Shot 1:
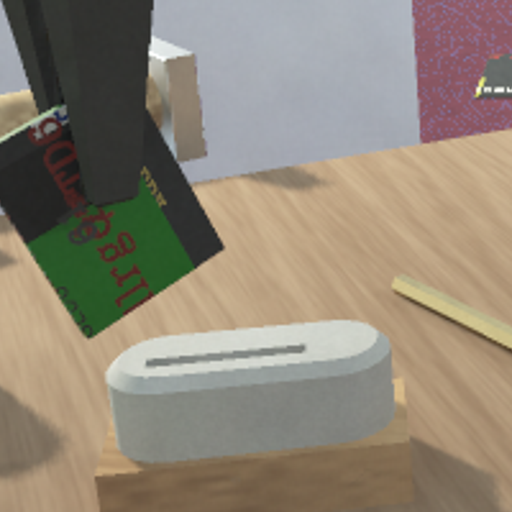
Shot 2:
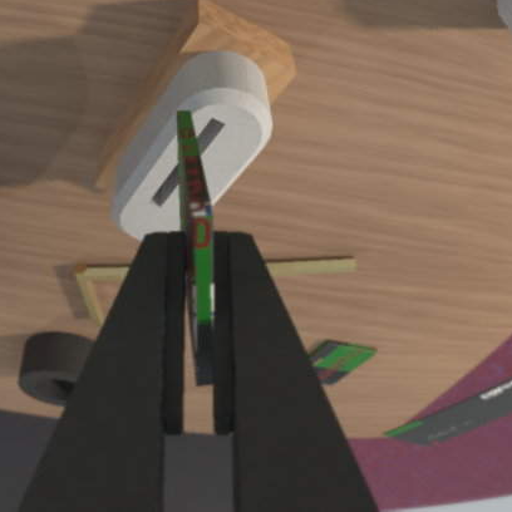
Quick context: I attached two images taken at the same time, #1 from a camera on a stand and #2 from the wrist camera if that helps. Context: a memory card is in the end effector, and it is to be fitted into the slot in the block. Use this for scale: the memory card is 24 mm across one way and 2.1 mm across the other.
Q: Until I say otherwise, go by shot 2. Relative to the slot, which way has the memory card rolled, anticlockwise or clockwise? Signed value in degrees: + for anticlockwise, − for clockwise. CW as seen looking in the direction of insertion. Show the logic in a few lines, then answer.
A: Across its leading end, its midline runs from [178, 183] to [191, 182]
Matched to the slot, that would run from [179, 180] to [191, 185]
So it's rolled about 30° anticlockwise
Answer: 30

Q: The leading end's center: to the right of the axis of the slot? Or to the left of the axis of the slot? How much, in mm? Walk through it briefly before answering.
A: Leading end at [185, 183], slot at [184, 165]
Gap along the axis ≈ 14.0 mm
Pushed straight in, it lands at [186, 126]
Its miss has a component of 1.2 px to the right
Scale that way ≈ 5.55 px/mm
Offset = 1.2 / 5.55 = 0.2 mm
Answer: Right, 0.2 mm

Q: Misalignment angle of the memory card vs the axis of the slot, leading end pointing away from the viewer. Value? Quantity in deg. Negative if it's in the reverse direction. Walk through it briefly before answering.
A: If it were straight, the memory card would be seen about 45° from end-on
It's seen about 26° from end-on
Its tail end leans 45 - 26 = 19° toward the viewer, so its leading end points away from the viewer
Answer: 19

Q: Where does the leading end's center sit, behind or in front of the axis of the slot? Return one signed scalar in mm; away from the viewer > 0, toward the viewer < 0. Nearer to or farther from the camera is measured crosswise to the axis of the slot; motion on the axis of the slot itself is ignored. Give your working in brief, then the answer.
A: Shot 2: leading end at [185, 183], slot at [184, 165]
Shot 1: leading end at [156, 291], slot at [226, 355]
Let g be the gap along the axis, d the offset away from shot 2's camera, and s the offset to the right in shot 2
s ≈ 0.2 mm
In shot 2 it looks 2.7 mm out along the axis: 0.69 g + 0.73 d = 2.7
In shot 1 it looks -8.9 mm across the axis (right is positive): 0.93 d - 0.36 s = -8.9
Solving: g = 14.0 mm, d = -9.5 mm
Answer: -9.5

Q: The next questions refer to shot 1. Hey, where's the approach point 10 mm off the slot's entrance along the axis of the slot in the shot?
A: [219, 298]

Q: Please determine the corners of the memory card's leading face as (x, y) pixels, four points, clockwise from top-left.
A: [84, 336], [220, 246], [225, 249], [89, 340]

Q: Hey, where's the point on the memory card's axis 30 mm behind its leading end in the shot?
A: [56, 124]

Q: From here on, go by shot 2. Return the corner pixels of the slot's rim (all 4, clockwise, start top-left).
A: [211, 117], [225, 124], [160, 207], [148, 202]

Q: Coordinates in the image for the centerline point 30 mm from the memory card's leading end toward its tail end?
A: [202, 299]

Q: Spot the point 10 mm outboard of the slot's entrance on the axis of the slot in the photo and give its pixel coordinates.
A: [183, 205]

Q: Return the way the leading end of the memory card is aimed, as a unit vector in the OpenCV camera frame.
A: [-0.08, -0.43, 0.90]

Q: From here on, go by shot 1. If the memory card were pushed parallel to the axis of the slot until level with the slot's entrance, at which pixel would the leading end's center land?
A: [168, 373]

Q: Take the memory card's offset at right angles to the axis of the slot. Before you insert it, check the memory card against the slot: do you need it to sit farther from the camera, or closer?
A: Farther

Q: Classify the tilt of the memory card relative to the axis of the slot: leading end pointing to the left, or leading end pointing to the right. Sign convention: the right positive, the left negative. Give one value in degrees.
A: 20

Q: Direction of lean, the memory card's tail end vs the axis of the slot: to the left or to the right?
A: Left
